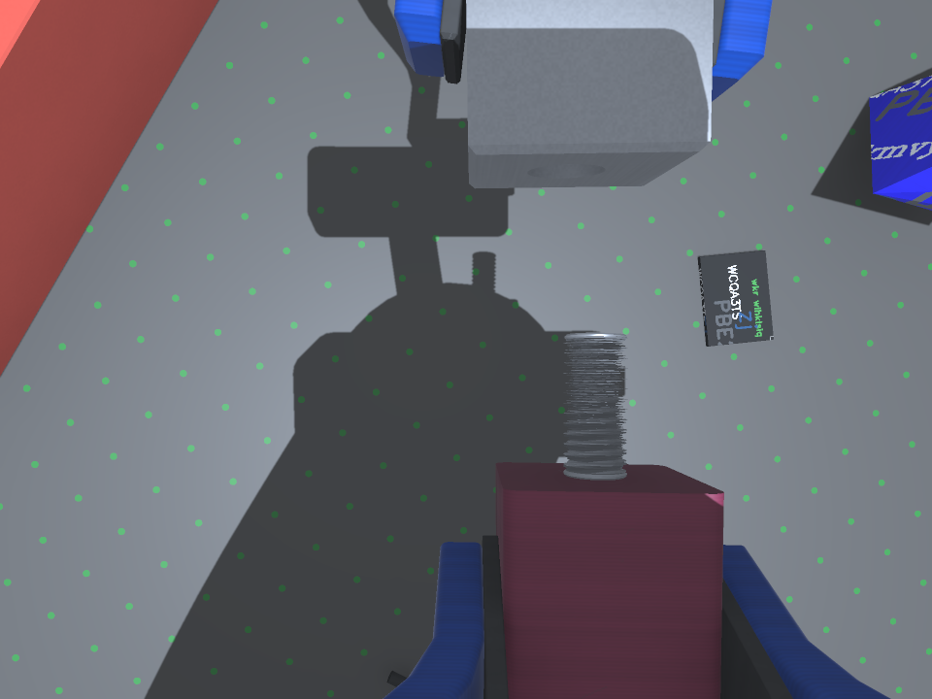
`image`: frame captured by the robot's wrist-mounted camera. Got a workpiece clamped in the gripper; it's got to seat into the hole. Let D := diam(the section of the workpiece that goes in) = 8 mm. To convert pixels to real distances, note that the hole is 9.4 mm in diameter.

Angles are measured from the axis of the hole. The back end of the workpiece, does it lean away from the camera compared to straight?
No
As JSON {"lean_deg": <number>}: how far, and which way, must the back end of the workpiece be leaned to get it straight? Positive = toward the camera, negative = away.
{"lean_deg": -8}
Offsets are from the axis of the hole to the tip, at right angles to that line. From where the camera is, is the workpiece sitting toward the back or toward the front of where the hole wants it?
back
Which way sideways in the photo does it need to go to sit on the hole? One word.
left
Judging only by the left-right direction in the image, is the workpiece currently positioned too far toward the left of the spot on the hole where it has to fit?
No
